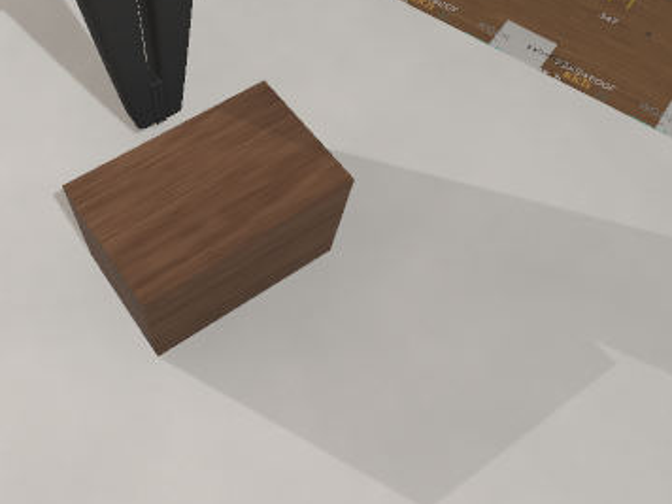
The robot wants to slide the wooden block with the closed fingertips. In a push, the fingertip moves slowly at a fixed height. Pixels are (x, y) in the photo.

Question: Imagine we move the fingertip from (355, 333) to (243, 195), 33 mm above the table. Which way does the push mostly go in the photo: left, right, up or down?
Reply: up

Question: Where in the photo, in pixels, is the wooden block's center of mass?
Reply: (210, 221)

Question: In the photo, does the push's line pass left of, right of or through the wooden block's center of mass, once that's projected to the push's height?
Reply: Right of it

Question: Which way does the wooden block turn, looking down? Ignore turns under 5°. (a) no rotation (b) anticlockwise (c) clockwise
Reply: b
